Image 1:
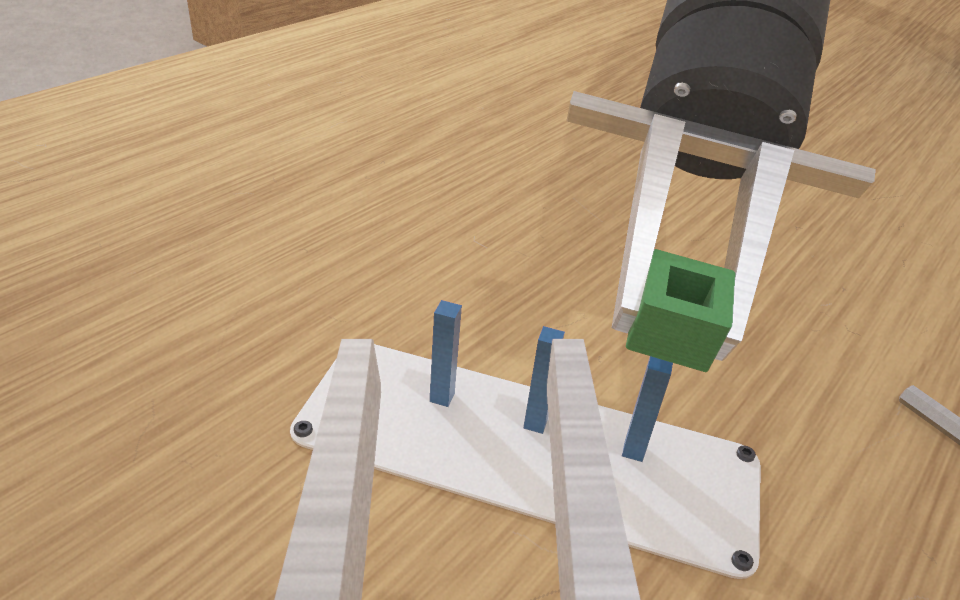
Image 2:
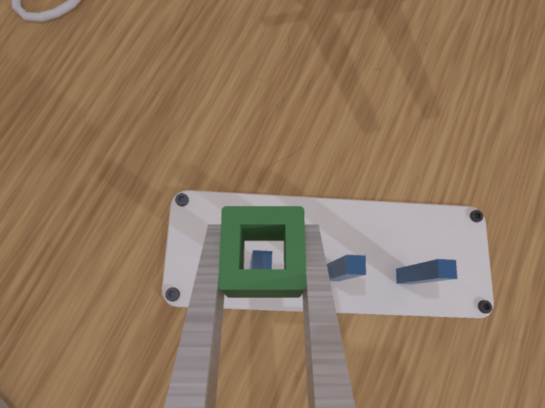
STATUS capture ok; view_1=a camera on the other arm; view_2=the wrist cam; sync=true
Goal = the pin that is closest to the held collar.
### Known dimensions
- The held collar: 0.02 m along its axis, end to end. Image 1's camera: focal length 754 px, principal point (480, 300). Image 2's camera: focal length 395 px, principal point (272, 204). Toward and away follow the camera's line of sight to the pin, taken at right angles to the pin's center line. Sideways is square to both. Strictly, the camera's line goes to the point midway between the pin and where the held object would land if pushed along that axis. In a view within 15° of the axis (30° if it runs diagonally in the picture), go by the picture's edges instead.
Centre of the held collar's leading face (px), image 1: (670, 332)
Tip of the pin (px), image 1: (660, 363)
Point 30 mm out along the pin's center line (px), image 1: (683, 289)
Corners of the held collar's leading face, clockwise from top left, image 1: (635, 294), (712, 316), (707, 374), (624, 349)
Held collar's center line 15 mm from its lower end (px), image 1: (685, 298)
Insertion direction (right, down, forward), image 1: [-0.08, 0.78, 0.62]
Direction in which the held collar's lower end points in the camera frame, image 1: [-0.13, 0.70, 0.71]
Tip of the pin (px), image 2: (262, 260)
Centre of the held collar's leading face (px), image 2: (264, 260)
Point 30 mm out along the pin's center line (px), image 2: (267, 249)
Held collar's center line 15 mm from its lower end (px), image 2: (263, 250)
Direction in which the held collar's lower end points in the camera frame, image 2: [0.00, 0.34, 0.94]
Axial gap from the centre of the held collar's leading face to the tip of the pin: 12.2 mm
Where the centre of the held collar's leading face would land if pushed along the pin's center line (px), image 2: (262, 264)
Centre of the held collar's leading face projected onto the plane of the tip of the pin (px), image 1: (661, 361)
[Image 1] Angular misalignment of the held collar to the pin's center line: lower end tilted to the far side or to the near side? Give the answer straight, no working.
Far side
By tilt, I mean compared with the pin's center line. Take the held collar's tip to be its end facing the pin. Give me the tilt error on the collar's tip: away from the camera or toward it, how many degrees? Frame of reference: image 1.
Away from the camera, 5.2°
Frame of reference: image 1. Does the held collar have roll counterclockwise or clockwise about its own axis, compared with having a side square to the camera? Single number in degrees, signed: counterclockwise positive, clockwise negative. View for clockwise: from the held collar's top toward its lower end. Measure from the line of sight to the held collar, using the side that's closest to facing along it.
11.2
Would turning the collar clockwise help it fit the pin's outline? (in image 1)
Yes.
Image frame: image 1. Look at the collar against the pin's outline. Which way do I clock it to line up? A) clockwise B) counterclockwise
A
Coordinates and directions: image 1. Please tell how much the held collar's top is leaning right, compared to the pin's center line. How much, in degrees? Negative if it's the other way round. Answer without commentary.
5.1
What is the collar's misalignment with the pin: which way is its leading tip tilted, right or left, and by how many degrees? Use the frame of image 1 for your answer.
Left, 5.1 degrees
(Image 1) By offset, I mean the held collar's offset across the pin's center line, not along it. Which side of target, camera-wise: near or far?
Far.
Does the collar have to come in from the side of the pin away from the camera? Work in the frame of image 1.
Yes
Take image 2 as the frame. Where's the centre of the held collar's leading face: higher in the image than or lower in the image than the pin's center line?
Lower
